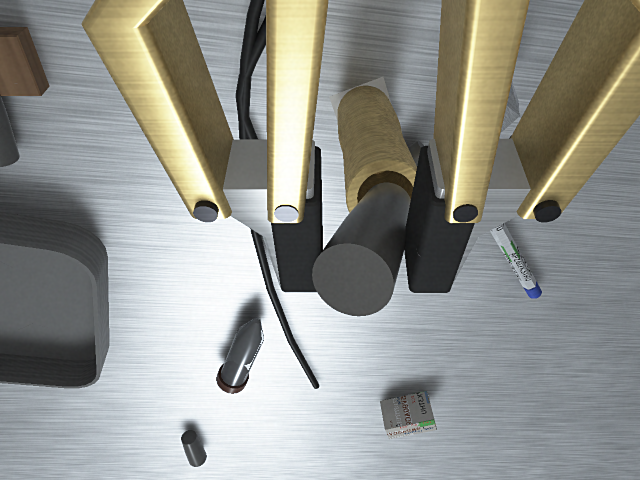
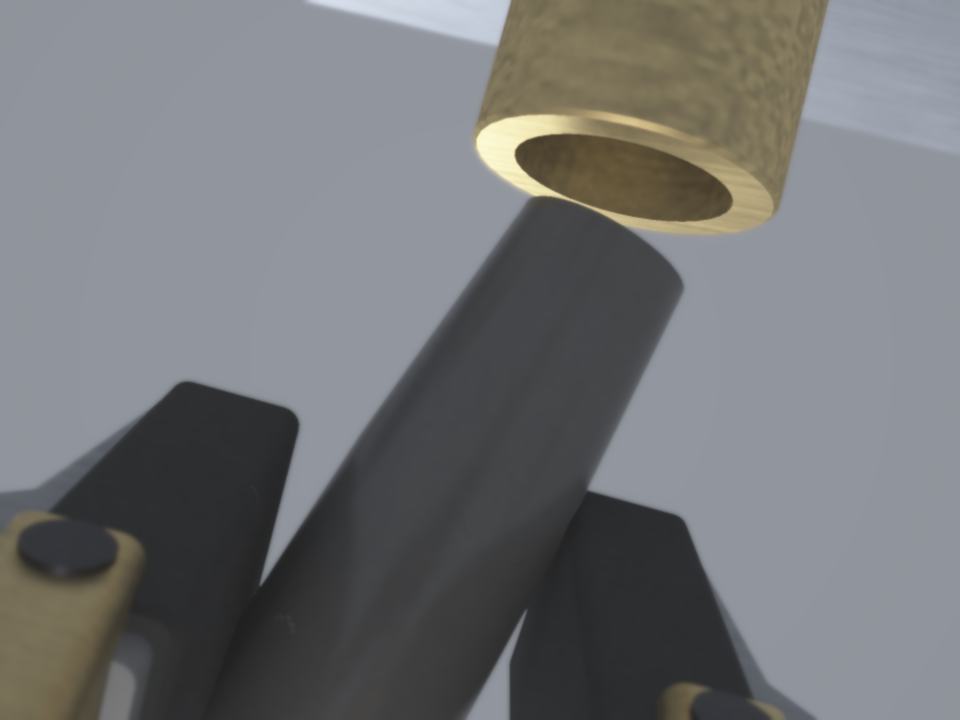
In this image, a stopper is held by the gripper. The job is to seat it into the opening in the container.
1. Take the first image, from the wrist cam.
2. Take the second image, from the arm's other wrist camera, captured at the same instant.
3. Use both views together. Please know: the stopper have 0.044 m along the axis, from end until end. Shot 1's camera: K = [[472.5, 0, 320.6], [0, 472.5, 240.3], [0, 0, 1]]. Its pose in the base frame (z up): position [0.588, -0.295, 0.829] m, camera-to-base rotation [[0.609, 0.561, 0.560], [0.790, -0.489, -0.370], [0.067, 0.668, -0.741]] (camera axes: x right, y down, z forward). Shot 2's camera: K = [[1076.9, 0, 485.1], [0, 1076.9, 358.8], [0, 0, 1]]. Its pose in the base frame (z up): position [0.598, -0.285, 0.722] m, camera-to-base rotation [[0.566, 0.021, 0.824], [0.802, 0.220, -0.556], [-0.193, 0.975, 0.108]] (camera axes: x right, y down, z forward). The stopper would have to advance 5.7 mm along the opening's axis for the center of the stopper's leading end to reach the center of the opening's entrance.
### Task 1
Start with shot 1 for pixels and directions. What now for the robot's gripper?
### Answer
Tilt the stopper's back end 14.8° right and 6.1° away from the camera, pivoting on its tip. Then push it straight in.
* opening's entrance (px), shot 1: [385, 197]
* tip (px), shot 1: [387, 205]
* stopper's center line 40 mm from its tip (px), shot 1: [356, 272]
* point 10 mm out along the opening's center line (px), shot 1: [389, 211]
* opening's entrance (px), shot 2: [621, 181]
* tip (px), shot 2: [603, 249]
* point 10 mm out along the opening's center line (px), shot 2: [589, 303]
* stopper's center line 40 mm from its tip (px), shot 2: [324, 716]
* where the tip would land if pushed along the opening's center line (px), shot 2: [621, 180]
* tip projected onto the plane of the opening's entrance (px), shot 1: [385, 197]
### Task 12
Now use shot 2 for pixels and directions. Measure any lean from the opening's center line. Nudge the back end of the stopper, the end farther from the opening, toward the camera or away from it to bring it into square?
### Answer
Away from it
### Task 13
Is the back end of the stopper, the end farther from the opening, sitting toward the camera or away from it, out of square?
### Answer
Toward the camera
